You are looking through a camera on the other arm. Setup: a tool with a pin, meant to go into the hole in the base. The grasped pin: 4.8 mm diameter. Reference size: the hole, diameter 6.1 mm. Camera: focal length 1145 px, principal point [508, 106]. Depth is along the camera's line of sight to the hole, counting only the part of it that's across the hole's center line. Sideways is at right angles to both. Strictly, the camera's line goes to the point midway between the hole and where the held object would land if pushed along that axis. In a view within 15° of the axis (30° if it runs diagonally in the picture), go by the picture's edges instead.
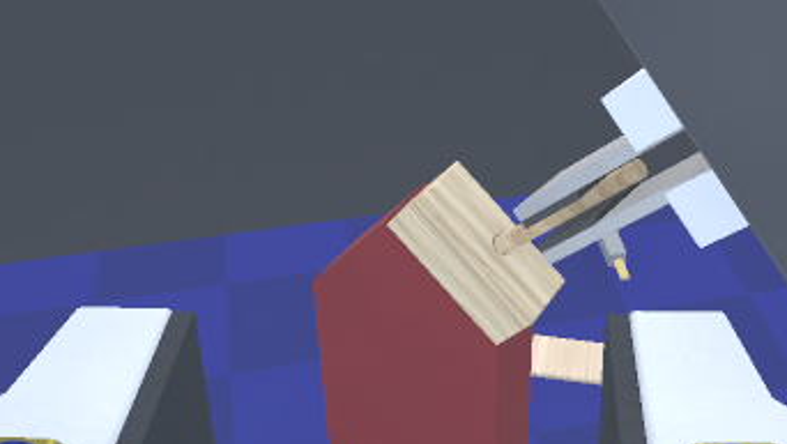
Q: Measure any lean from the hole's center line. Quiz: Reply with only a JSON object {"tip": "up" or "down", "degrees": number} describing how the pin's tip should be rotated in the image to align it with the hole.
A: {"tip": "down", "degrees": 4}

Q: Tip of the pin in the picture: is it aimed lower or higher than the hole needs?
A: higher

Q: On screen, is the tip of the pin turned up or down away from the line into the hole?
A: up

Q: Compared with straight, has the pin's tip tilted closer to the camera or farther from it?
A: Closer to the camera.

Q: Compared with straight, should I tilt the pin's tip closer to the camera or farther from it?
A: Farther from the camera.

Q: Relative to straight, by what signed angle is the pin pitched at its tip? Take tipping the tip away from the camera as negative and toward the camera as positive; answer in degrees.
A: +2°

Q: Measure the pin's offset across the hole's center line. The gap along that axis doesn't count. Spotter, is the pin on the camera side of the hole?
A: Yes
